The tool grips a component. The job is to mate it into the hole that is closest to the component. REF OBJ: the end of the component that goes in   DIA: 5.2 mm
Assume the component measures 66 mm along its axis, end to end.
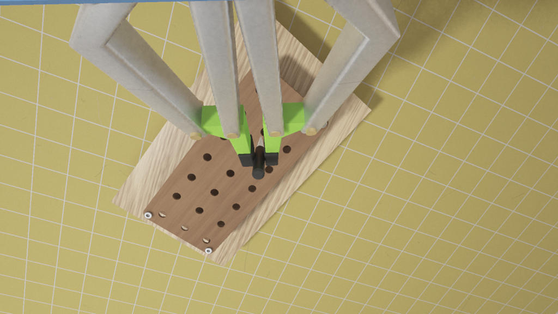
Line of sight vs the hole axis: 15 degrees
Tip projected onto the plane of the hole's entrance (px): [261, 132]
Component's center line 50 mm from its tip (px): [259, 162]
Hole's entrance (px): [264, 132]
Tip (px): [261, 137]
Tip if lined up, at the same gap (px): [264, 136]
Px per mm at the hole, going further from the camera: 1.2
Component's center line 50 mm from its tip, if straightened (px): [258, 162]
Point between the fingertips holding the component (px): [259, 156]
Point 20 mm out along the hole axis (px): [264, 139]
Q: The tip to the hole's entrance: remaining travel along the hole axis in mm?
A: Hard to tell at this size: probably 0 to 18 mm. A closer look would help.
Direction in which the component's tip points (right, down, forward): [-0.05, -0.35, 0.93]
